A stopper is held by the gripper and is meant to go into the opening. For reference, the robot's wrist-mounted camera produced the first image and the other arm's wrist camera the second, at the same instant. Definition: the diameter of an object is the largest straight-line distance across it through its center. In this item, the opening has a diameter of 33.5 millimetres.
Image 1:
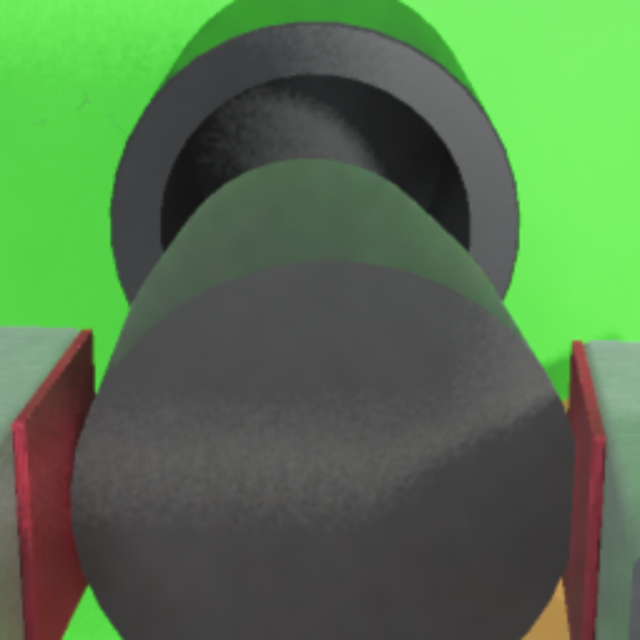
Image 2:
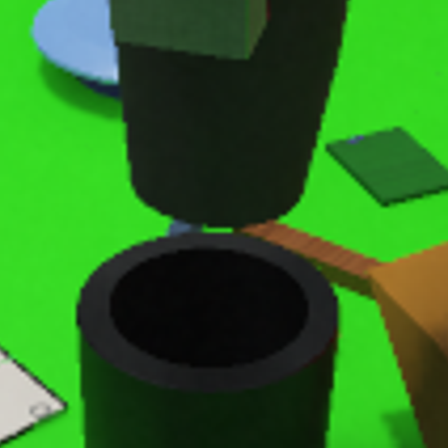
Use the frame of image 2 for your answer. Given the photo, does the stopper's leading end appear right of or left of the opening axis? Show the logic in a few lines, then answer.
Leading end at (217, 181), opening at (208, 304)
Gap along the axis ≈ 24.2 mm
Pushed straight in, it lands at (213, 307)
Its miss has a component of 4.9 px right
Scale that way ≈ 5.97 px/mm
Offset = 4.9 / 5.97 = 0.8 mm
=> Right

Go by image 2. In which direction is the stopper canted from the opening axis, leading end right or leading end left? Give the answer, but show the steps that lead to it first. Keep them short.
Leading end at (217, 181)
10 mm back along its center line: (221, 122)
If it were straight, that would be at (218, 123)
The difference has a component of 2.8 px right
At about 6.66 px/mm, that's 2.8 / 6.66 = 0.4 mm
Its back end leans asin(0.4 / 10) = 2° that way, so its leading end points left
=> Left

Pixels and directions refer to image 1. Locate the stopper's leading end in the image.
(309, 300)

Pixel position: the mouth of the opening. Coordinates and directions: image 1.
(316, 230)

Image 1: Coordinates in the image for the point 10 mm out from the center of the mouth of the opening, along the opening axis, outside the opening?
(315, 253)

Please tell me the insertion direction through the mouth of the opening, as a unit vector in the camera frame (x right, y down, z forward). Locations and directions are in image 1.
[-0.04, -0.30, 0.95]

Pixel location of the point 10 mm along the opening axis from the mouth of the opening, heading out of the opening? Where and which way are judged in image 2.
(210, 255)

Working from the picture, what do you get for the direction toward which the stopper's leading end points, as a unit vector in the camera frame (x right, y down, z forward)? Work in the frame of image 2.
[-0.07, 0.76, 0.65]

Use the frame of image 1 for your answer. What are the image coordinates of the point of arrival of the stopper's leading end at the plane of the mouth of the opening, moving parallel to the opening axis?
(312, 239)

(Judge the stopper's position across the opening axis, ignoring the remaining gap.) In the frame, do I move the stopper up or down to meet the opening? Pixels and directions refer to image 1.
up
